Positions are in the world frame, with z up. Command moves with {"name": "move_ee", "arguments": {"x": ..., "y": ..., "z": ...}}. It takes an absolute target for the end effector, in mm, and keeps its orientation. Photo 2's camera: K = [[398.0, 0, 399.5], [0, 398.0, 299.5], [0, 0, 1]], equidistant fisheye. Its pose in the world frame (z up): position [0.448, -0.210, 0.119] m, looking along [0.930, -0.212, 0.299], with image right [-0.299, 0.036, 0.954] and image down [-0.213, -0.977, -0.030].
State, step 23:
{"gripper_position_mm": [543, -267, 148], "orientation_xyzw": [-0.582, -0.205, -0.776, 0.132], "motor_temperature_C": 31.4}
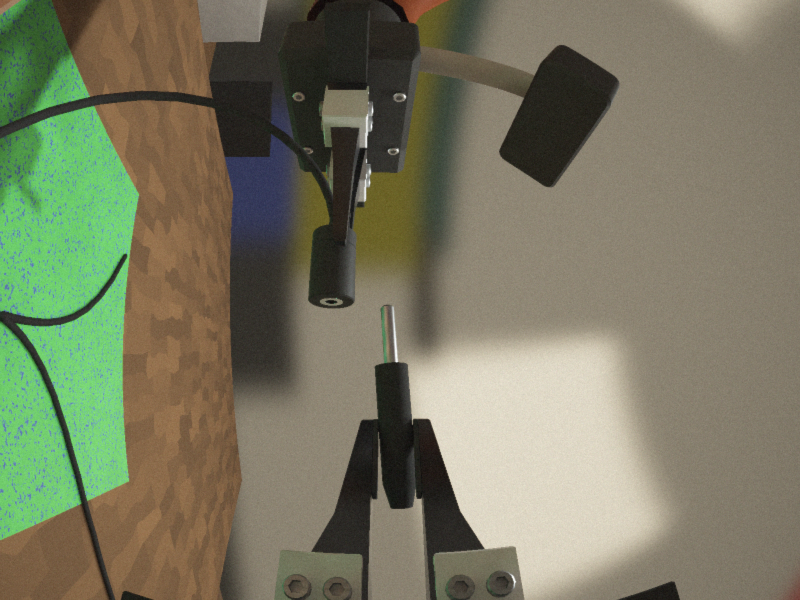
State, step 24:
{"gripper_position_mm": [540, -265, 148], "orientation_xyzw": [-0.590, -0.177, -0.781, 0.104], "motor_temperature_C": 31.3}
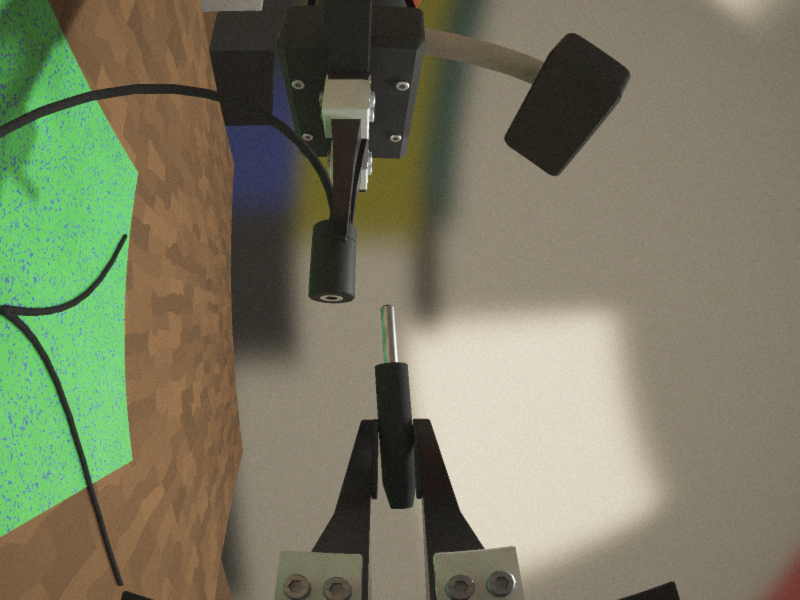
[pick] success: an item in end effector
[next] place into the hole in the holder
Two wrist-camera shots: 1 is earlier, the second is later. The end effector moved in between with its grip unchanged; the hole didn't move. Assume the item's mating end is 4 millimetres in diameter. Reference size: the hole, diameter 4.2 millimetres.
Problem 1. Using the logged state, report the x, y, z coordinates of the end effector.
[540, -265, 148]
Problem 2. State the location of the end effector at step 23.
[543, -267, 148]
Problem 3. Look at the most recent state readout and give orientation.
[-0.590, -0.177, -0.781, 0.104]
